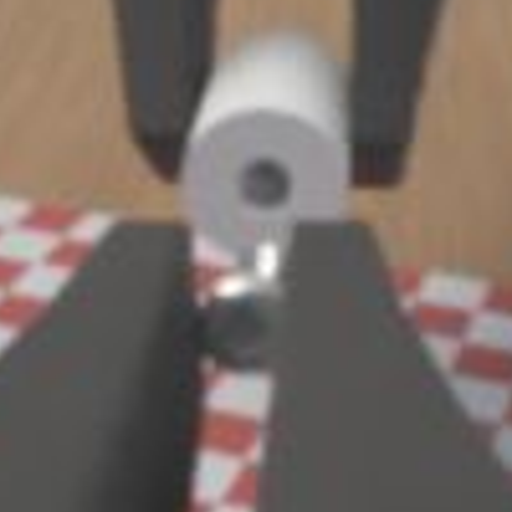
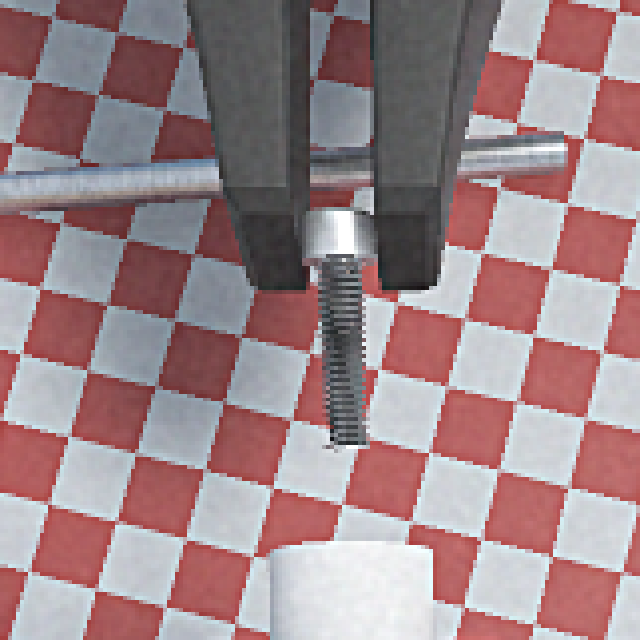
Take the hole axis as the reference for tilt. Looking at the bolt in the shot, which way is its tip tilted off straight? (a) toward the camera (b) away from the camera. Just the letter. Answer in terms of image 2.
b

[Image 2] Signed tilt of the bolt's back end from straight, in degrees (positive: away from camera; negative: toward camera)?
-11°

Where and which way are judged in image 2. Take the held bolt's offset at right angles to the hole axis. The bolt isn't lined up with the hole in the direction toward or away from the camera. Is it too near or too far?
Too far

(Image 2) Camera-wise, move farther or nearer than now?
Nearer
